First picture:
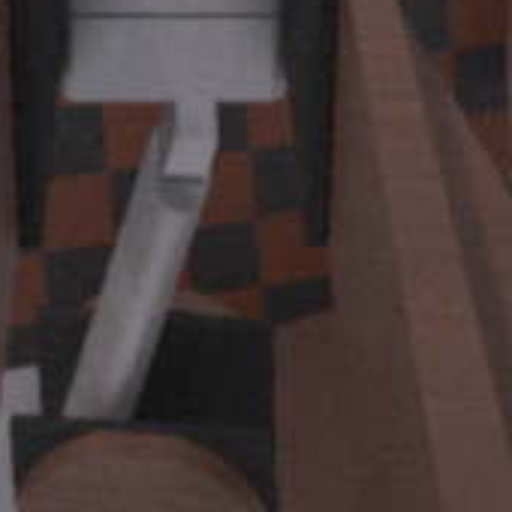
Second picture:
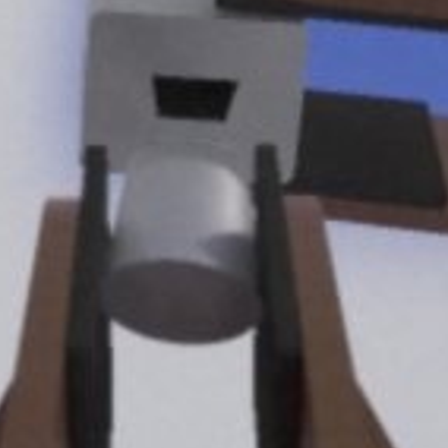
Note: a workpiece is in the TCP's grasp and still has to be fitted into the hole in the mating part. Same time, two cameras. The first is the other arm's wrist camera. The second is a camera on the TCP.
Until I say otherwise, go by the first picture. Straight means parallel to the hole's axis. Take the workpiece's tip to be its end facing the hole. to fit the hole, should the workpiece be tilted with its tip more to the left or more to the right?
left
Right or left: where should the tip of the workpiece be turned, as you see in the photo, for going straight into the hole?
left
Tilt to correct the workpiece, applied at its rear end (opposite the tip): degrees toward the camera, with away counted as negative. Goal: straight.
5°
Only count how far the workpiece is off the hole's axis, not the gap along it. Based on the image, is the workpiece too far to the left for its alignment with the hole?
No
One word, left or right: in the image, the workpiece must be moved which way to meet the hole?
left
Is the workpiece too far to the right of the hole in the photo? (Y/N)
Y
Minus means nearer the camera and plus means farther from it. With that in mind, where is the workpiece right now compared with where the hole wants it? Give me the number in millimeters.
+0.7 mm
